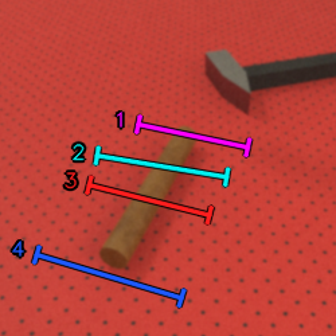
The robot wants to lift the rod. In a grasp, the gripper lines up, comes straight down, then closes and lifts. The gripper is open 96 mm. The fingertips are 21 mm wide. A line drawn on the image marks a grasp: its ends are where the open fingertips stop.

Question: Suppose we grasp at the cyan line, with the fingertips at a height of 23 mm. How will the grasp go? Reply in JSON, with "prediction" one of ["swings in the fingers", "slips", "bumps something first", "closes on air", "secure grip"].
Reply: {"prediction": "closes on air"}
